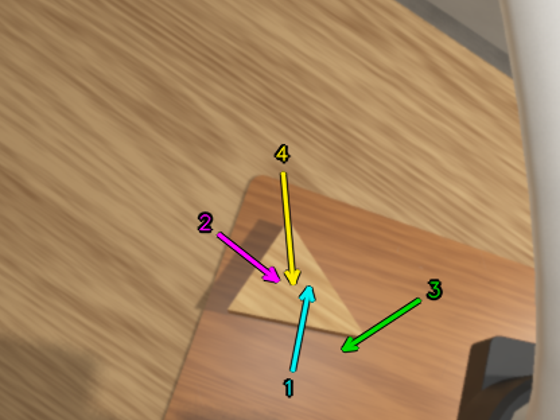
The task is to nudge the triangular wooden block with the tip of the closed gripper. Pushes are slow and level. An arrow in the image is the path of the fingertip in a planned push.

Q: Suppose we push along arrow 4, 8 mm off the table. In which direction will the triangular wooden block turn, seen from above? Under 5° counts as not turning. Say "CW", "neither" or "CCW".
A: neither
